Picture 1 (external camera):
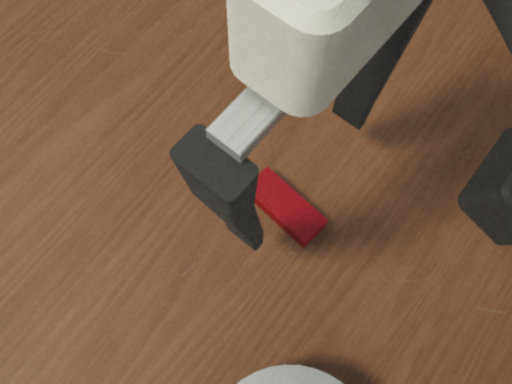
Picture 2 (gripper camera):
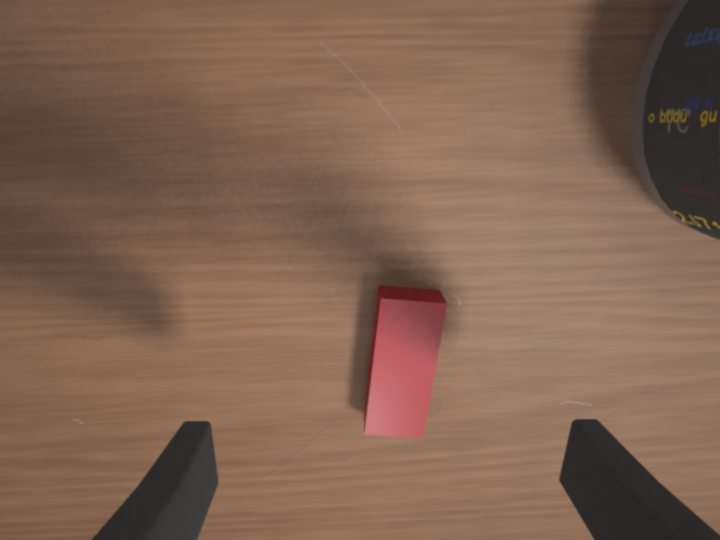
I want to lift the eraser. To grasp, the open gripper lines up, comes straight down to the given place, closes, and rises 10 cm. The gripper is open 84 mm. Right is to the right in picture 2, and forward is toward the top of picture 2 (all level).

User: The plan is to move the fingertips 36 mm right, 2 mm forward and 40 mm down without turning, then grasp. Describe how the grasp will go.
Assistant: It's held firmly, and lifts cleanly.

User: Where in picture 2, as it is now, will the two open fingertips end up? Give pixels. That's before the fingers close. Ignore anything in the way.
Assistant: (361, 356) and (612, 355)
